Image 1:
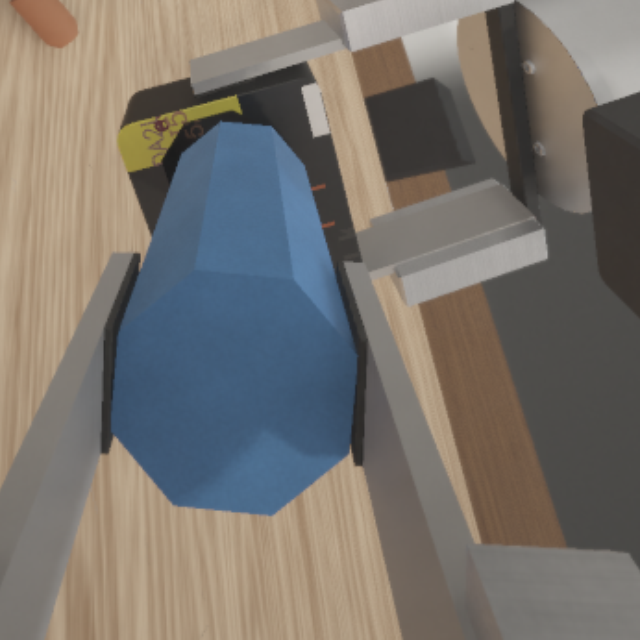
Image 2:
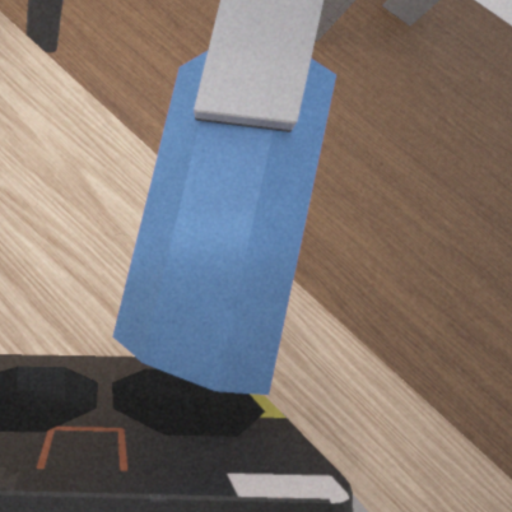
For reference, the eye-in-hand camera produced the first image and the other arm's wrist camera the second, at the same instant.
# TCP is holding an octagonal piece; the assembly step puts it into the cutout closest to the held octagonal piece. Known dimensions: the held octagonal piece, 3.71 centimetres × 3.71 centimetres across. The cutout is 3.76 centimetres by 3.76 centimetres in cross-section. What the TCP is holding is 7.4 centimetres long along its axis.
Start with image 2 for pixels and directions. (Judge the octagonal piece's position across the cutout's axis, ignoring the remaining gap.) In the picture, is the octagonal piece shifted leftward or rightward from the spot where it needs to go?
It's shifted rightward.
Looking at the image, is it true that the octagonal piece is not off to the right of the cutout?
No
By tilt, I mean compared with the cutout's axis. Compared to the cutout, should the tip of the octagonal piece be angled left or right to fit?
Right.
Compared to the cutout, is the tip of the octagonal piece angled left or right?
Left.
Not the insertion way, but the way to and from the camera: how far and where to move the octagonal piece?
4.8 mm farther from the camera
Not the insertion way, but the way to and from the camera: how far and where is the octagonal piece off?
4.8 mm too close to the camera
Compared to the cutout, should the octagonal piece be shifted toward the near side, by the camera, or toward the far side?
Toward the far side, 4.8 mm.
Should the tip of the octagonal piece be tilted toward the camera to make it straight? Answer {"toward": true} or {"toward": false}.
{"toward": false}
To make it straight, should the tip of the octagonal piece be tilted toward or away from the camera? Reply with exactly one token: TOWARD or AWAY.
AWAY
